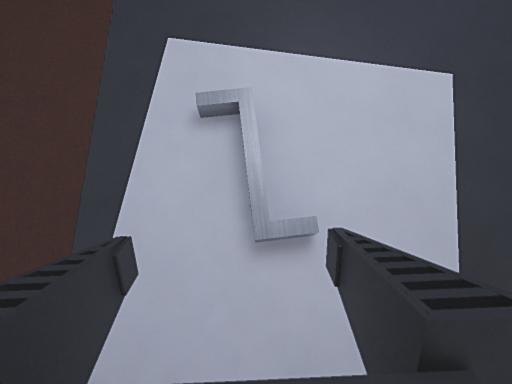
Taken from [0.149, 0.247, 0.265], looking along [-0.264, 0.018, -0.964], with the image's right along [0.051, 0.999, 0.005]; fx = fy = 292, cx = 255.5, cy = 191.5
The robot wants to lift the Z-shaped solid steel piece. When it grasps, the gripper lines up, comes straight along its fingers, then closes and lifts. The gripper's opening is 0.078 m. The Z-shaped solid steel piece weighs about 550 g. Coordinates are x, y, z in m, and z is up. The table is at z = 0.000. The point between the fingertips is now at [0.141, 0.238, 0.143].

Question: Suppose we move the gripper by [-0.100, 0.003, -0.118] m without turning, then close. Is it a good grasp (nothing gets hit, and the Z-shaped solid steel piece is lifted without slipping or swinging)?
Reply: Yes.

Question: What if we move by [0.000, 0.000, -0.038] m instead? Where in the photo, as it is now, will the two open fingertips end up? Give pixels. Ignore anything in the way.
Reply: [163, 259] and [309, 253]

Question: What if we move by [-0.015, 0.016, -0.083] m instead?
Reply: [206, 238] and [317, 234]
